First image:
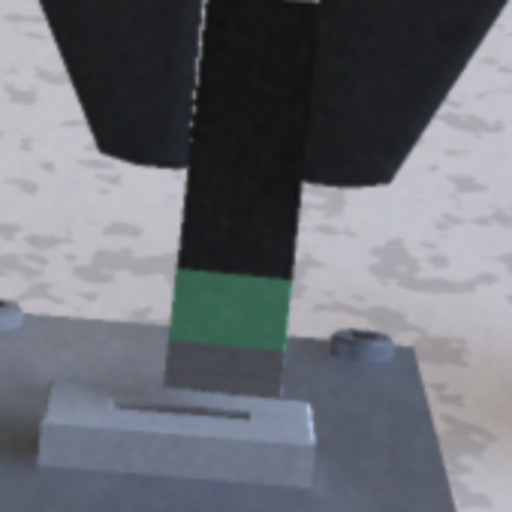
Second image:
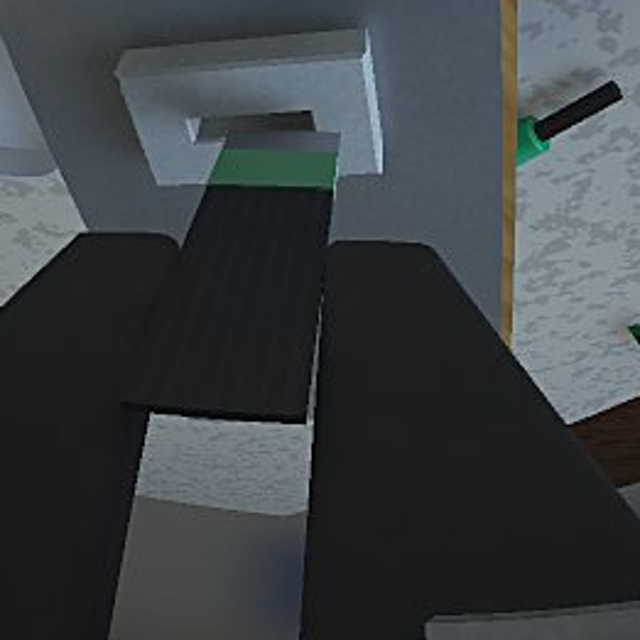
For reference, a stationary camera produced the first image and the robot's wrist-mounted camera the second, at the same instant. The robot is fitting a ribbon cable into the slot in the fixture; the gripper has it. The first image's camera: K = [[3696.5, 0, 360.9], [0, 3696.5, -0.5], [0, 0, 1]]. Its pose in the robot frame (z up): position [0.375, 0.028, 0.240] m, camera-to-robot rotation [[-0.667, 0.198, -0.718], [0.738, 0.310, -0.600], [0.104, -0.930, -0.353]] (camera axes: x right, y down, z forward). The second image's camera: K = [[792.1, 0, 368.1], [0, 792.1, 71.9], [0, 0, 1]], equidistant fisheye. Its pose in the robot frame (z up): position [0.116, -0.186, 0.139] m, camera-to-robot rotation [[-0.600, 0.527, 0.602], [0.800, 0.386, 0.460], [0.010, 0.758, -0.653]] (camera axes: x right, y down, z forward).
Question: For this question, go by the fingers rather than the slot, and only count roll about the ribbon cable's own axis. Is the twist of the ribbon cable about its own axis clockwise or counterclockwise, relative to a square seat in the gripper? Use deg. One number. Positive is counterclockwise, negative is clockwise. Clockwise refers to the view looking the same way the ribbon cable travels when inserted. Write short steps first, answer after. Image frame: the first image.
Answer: Across its tip, its midline runs from (163, 386) to (280, 398)
Square in the fingers, that would run from (163, 386) to (280, 398)
So it's rolled about 0°
=> 0
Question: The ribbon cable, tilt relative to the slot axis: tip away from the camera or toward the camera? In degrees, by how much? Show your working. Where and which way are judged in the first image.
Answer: If it were straight, the ribbon cable would be seen about 77° from end-on
It's seen about 92° from end-on
Its rear end leans 92 - 77 = 15° away from the camera, so its tip points toward the camera
=> toward, 15 deg
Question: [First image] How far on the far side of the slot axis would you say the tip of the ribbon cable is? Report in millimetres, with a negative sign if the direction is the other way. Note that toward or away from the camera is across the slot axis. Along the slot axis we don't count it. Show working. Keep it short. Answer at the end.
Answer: The first image: tip at (221, 392), slot at (179, 409)
The second image: tip at (285, 136), slot at (250, 127)
Let g be the gap along the axis, d the offset away from the first image's camera, and s the offset to the right in the first image
s ≈ 3.4 mm
In the first image it looks 1.7 mm out along the axis: 0.97 g + 0.24 d = 1.7
In the second image it looks 0.2 mm out along the axis: 0.65 g - 0.71 d - 0.25 s = 0.2
Solving: g = 1.7 mm, d = 0.1 mm
=> +0.1
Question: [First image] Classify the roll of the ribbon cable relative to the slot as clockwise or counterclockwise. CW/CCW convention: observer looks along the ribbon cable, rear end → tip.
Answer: clockwise
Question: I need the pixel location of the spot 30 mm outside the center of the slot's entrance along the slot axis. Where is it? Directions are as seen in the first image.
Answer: (212, 59)
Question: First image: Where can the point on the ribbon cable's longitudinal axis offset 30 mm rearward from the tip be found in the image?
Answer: (259, 42)
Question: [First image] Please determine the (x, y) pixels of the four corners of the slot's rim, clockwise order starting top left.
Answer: (113, 400), (245, 411), (246, 418), (112, 407)
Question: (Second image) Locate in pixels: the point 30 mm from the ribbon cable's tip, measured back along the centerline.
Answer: (223, 364)
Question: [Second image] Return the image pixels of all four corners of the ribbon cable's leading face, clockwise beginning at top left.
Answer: (229, 129), (341, 132), (341, 143), (230, 140)
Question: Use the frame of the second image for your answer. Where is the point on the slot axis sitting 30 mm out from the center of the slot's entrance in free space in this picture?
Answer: (195, 420)
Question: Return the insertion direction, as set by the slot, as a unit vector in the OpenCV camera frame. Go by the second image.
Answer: [0.02, -0.59, 0.81]
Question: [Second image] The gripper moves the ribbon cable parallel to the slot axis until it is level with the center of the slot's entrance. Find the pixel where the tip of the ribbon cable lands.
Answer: (287, 124)
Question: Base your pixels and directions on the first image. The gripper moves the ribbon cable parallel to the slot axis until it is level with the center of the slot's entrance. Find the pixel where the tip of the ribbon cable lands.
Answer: (219, 412)
